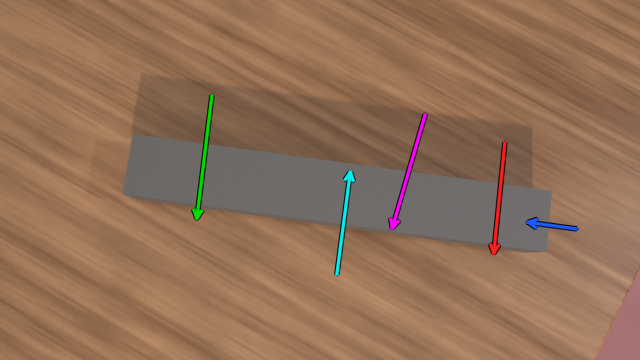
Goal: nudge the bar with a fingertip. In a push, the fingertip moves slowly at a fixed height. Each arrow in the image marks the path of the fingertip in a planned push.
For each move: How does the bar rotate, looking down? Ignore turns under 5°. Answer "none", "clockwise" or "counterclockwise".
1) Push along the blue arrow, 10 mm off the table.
none
